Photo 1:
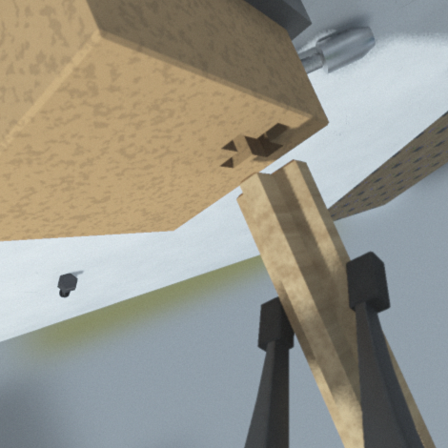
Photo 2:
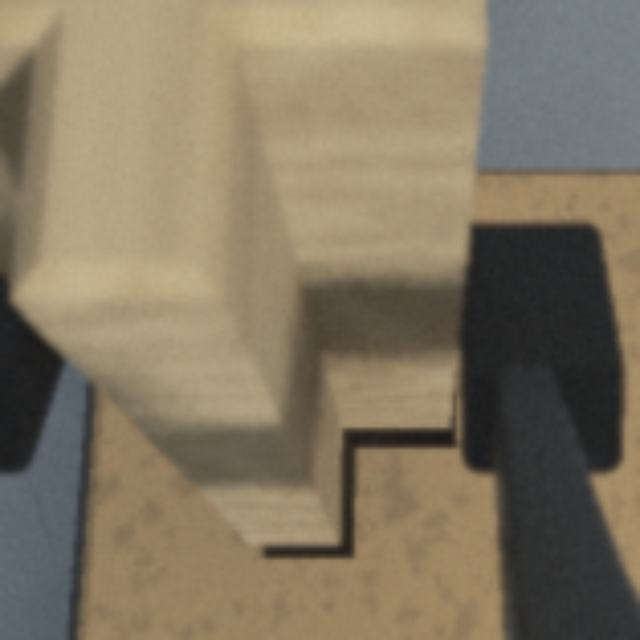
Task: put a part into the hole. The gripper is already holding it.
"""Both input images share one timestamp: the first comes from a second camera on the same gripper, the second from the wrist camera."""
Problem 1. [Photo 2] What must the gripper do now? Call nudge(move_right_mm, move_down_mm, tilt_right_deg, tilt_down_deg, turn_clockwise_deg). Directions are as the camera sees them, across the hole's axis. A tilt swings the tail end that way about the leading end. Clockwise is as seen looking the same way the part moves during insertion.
nudge(0.3, -0.2, 0, 0, 0)
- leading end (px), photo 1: [269, 178]
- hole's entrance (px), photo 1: [254, 146]
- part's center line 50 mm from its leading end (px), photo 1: [339, 335]
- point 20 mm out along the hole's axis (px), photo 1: [281, 207]
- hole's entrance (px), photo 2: [312, 401]
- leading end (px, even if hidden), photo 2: [300, 384]
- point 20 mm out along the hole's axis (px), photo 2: [297, 360]
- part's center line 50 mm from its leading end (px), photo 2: [246, 234]
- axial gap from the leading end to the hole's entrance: 10.6 mm
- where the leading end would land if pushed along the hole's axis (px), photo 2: [308, 404]
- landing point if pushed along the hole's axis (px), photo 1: [254, 146]

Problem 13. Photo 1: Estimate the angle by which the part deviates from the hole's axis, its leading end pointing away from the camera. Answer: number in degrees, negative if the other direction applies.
-0.1

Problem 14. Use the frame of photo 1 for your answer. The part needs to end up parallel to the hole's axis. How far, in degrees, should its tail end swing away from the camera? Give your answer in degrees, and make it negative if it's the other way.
-0.1

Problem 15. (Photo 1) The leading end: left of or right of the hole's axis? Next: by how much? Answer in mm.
right, 0.2 mm

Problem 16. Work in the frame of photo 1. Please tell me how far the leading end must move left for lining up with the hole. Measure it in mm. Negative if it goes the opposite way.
0.2
